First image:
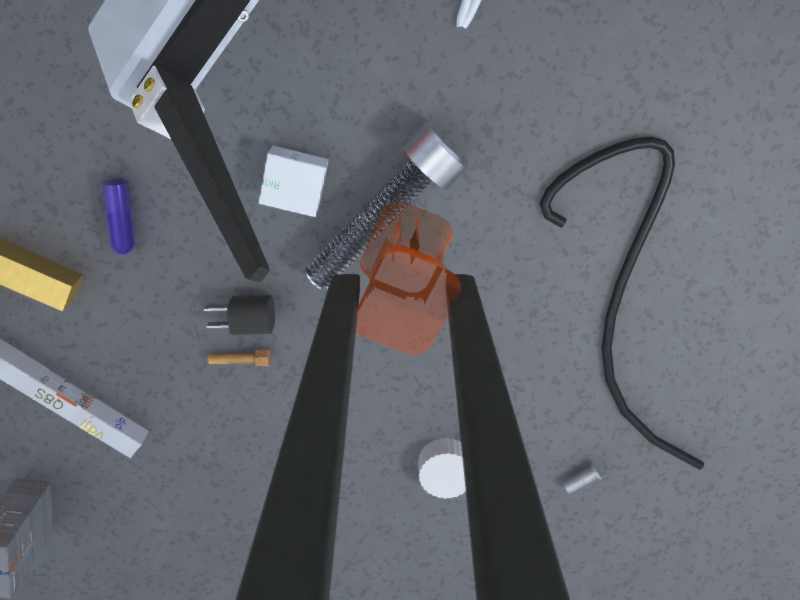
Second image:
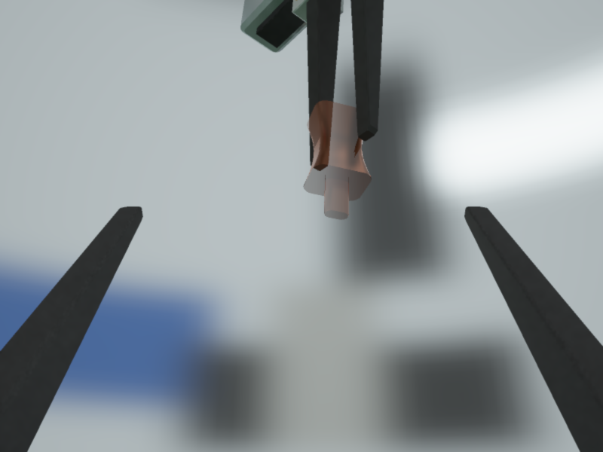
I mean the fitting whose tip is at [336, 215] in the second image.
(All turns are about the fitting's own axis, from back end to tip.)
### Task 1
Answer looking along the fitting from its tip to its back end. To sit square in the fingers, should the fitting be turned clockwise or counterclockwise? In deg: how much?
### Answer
clockwise, 24°
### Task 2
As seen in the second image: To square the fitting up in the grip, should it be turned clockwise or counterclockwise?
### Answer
clockwise
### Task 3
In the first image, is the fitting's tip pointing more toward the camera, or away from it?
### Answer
away
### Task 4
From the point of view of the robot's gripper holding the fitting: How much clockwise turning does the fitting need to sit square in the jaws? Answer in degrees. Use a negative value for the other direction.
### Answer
-24
